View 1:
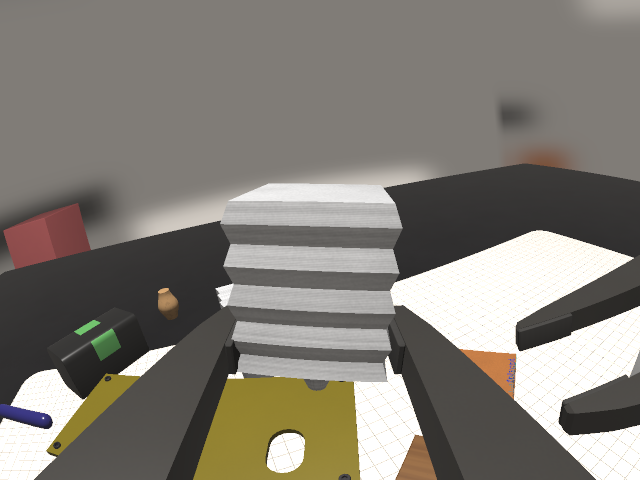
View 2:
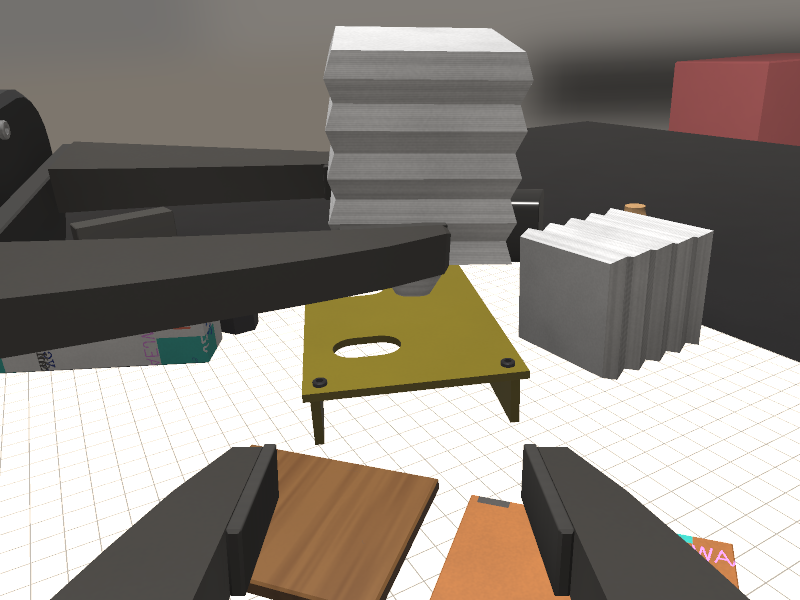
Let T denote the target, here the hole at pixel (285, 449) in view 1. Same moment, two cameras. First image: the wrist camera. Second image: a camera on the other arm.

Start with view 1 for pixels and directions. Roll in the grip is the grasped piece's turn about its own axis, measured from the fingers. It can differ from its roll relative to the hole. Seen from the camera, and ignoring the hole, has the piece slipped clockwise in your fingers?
Yes
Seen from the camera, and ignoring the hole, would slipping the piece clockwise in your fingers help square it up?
No
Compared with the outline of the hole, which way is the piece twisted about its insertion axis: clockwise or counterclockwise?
It's twisted clockwise.
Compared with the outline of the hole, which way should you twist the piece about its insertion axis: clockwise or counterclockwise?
Twist it counterclockwise.
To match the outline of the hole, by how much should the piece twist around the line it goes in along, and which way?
Anticlockwise, 4°.
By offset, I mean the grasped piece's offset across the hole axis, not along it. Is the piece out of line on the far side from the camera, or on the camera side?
On the far side from the camera, 10.0 mm.
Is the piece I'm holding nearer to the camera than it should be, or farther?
It's farther than it should be.
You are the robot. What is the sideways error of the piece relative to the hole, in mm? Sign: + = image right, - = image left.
+19.4 mm
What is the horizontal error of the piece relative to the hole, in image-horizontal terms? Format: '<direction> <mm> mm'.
right 19.4 mm
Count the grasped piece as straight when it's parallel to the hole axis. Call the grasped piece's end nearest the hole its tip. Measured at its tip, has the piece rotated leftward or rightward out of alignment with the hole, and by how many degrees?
Leftward, 9°
